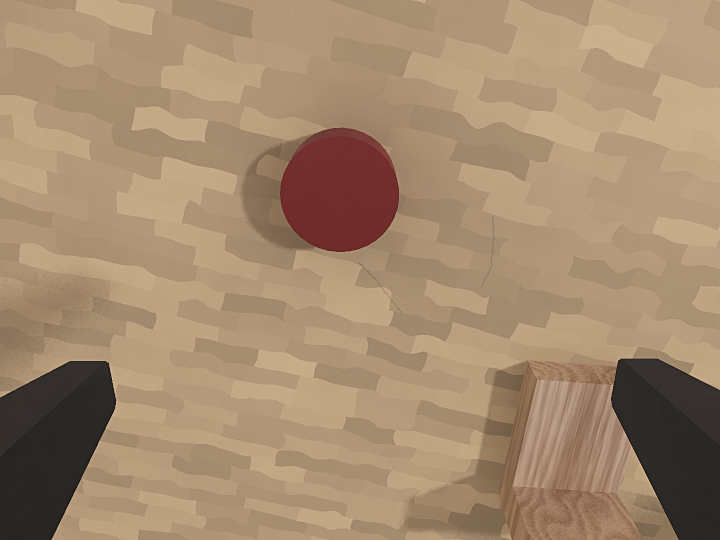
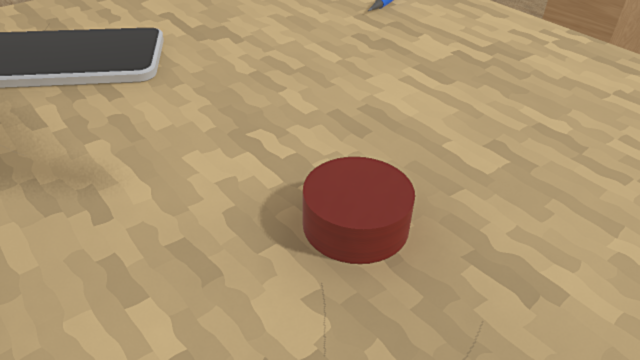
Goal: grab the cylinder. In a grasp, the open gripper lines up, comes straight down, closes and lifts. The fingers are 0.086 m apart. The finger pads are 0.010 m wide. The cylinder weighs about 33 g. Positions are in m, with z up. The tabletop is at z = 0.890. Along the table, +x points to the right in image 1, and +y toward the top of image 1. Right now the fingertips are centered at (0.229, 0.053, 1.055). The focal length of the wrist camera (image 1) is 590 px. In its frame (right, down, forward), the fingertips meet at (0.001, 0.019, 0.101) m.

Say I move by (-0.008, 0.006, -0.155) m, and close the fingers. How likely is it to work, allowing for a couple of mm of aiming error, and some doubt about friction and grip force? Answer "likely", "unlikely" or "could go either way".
could go either way

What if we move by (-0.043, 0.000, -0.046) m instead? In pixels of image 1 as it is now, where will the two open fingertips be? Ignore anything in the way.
(10, 275) and (362, 273)

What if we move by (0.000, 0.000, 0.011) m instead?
(84, 423) and (643, 420)

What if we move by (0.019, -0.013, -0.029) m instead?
(255, 358) and (637, 357)

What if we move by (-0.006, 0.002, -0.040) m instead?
(150, 279) and (521, 277)
